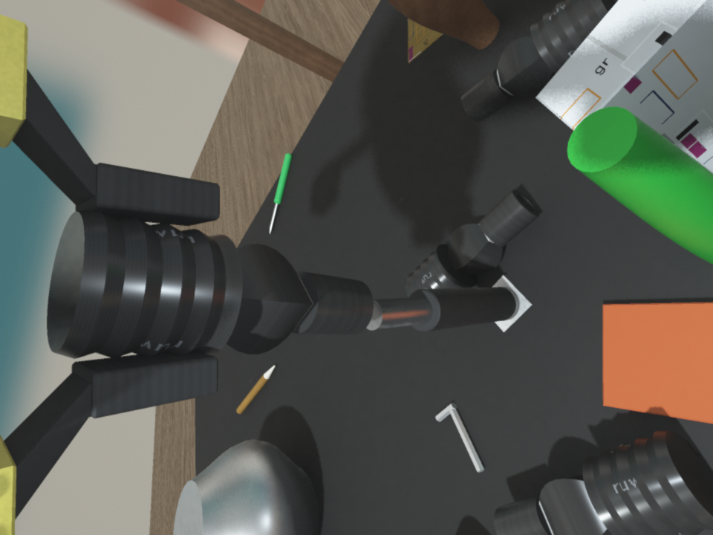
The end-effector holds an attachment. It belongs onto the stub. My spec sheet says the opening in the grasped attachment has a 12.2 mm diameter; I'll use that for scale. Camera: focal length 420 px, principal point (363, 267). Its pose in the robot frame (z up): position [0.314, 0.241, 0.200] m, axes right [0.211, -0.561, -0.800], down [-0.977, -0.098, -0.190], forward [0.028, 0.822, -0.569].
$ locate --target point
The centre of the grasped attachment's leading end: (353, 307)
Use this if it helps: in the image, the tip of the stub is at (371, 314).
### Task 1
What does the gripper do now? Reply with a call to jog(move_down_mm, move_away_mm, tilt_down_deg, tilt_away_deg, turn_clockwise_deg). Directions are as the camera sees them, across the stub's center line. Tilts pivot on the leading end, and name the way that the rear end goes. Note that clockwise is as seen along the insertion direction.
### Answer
jog(3.1, 2.7, 6, 0, 0)
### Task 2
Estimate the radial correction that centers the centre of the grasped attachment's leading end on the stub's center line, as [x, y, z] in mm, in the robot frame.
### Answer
[-3.7, 1.9, -0.2]
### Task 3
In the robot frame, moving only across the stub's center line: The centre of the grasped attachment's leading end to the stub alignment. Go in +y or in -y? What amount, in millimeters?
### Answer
+y, 1.9 mm
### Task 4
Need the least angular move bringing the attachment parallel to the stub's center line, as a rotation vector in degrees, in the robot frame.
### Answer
[1, -6, -1]
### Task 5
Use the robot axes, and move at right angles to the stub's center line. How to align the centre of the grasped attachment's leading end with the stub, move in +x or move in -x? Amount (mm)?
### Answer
-x, 3.7 mm
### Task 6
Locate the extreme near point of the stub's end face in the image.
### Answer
(382, 314)
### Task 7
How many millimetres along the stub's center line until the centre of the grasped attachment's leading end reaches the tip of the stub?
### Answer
11.2 mm
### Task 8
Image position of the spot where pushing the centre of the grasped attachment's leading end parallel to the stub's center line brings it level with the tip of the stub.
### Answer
(375, 305)
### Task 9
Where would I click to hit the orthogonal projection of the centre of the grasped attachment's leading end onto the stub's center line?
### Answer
(349, 316)
